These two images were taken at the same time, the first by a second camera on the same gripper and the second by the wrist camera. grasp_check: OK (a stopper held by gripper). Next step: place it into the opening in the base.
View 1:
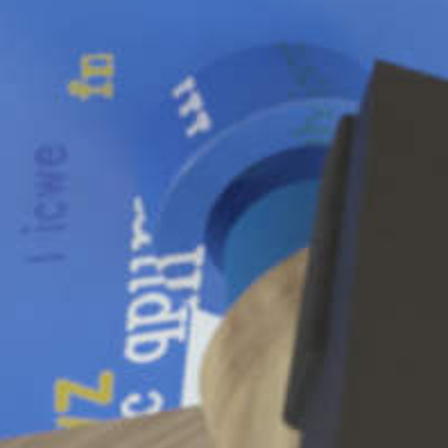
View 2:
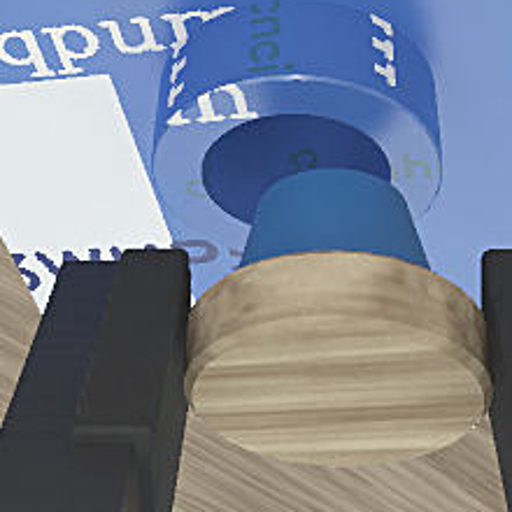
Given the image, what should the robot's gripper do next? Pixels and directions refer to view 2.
Swing the stopper's tail end 3° toward the camera, pivoting on its leading end. Shift the stopper 4.7 mm left and 4.3 mm away from the camera. Then slide it straight in.
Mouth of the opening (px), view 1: [296, 219]
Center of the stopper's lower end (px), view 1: [296, 239]
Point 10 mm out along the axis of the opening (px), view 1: [320, 273]
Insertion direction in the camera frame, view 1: [-0.32, -0.53, 0.79]
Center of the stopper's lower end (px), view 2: [332, 213]
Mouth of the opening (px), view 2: [295, 176]
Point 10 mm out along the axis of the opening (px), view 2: [295, 239]
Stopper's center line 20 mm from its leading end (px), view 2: [335, 362]
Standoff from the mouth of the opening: 9.1 mm
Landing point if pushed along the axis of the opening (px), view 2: [331, 155]
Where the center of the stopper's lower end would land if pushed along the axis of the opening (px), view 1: [275, 191]
